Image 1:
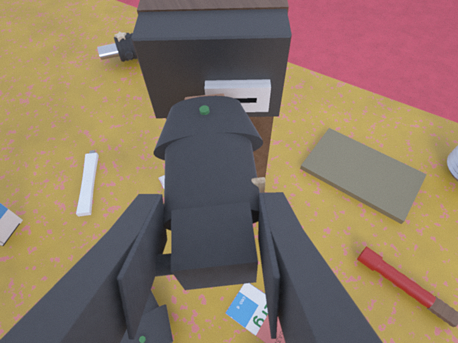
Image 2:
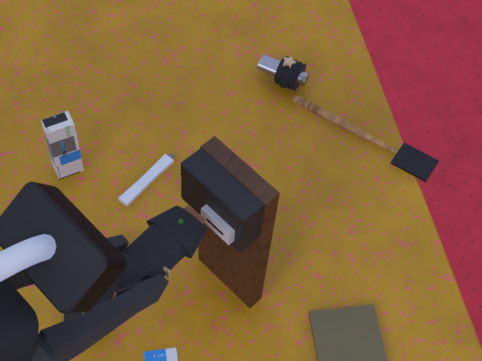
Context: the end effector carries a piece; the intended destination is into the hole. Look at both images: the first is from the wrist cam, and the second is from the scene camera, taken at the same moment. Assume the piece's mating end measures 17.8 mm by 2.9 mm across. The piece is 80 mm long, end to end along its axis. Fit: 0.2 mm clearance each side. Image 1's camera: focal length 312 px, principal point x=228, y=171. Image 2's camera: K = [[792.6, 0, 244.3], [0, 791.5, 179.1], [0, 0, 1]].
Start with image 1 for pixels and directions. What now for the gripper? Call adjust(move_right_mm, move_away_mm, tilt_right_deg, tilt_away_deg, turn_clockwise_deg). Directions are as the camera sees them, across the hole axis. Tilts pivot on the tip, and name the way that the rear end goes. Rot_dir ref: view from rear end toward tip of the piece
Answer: adjust(15.3, 5.4, -5, -1, 2)
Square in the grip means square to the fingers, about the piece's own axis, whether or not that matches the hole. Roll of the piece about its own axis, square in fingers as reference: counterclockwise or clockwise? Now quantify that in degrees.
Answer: Counterclockwise, 2 deg
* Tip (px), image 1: x=204, y=97
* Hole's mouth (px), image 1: x=237, y=100
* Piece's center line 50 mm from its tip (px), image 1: x=211, y=193
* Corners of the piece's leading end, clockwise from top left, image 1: x=185, y=97, x=223, y=93, x=223, y=97, x=186, y=101
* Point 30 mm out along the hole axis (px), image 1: x=238, y=150
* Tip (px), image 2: x=196, y=212
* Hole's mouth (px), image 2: x=214, y=226
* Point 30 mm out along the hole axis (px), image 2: x=184, y=251
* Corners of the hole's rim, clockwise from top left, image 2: x=206, y=217, x=223, y=233, x=223, y=236, x=206, y=220
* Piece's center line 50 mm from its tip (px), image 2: x=148, y=258
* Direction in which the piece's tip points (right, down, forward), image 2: [0.65, -0.62, 0.44]
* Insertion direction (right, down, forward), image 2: [0.71, -0.56, 0.42]
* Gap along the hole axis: 4 mm
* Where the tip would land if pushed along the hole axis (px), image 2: x=201, y=209
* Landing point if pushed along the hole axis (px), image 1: x=205, y=91
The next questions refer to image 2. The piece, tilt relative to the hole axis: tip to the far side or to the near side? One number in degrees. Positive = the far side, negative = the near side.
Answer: 1
